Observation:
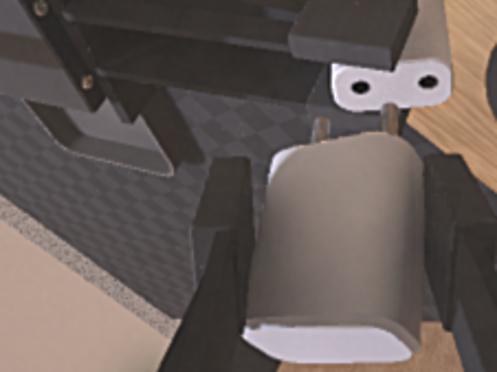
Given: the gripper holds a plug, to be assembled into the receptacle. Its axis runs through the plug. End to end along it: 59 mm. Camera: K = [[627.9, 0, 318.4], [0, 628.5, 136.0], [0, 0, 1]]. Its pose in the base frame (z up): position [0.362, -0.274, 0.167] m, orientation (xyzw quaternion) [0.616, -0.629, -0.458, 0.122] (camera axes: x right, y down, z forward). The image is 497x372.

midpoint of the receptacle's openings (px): (394, 85)
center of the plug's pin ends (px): (355, 113)
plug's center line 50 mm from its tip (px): (332, 300)
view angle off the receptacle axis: 46°
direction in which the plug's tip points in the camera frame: [0.13, -0.80, 0.58]
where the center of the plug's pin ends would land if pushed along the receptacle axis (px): (355, 64)
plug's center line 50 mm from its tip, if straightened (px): (354, 297)
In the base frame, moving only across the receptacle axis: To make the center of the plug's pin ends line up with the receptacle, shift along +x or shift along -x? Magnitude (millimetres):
-x, 10 mm
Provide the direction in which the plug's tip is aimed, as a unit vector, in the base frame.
[0.09, 0.27, -0.96]
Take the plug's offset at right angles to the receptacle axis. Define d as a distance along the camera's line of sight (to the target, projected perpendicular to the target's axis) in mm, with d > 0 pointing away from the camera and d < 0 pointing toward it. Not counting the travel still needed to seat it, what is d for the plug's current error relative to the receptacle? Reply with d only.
-9
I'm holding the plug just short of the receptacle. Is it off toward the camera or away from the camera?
It's off toward the camera.
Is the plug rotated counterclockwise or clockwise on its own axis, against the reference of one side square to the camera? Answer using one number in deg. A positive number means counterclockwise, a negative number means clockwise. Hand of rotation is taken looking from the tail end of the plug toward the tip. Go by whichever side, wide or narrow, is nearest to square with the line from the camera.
29
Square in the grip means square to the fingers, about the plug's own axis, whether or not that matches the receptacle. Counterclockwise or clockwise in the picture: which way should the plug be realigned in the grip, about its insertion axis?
clockwise
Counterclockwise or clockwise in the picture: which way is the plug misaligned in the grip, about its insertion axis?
counterclockwise
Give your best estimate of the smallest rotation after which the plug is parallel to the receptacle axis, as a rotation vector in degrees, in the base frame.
[6, 2, 1]
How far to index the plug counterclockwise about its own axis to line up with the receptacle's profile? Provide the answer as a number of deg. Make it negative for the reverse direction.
-18
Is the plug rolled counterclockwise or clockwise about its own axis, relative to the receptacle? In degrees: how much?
counterclockwise, 18°
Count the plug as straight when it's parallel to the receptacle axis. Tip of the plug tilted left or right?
Right
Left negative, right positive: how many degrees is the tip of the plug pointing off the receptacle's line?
5°
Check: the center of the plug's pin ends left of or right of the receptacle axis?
left
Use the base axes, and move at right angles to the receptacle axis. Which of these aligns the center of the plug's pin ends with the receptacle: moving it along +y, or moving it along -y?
-y
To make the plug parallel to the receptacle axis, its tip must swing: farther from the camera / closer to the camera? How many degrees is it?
farther, 3°
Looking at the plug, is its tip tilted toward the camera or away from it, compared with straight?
toward
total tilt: 6°
